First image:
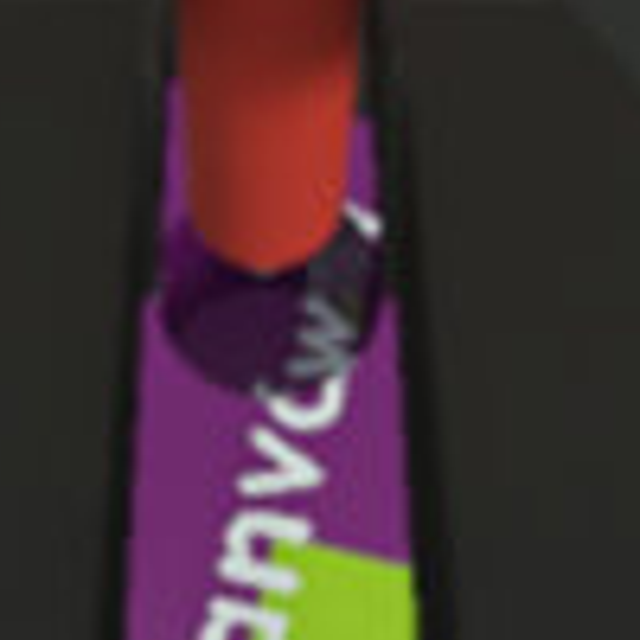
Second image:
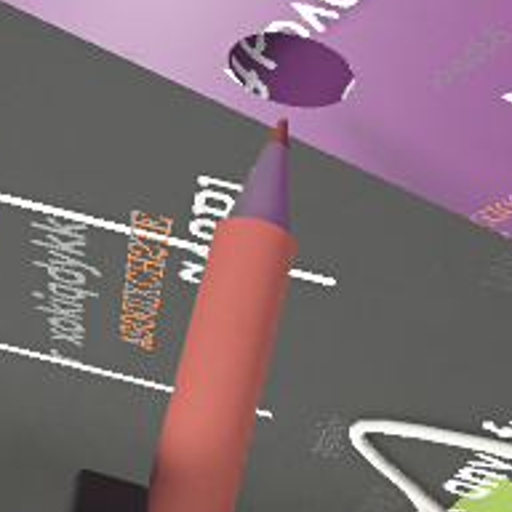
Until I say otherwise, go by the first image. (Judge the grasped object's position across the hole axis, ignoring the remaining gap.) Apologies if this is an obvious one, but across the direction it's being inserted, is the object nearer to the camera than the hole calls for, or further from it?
nearer
